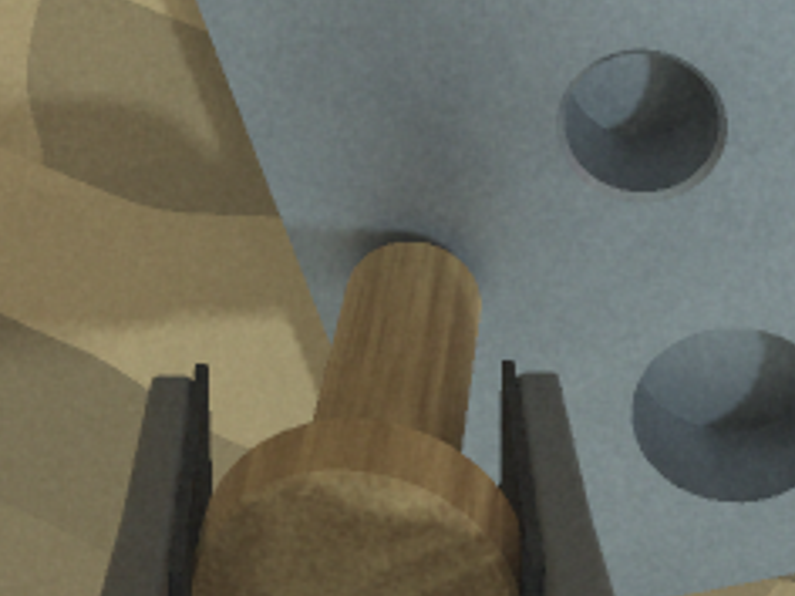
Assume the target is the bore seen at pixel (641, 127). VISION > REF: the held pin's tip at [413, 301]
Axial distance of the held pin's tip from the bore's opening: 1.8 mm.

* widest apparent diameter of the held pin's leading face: 136 px
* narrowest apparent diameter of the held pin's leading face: 117 px
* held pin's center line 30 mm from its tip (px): [370, 521]
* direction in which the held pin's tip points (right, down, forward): [0.12, -0.36, 0.92]
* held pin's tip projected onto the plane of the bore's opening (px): [415, 291]

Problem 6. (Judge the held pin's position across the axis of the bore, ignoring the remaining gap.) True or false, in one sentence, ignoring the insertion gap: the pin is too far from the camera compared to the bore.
True, it is too far from the camera.

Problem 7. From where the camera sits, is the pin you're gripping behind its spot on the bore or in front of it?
Behind

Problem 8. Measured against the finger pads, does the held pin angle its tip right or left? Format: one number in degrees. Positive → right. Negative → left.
7
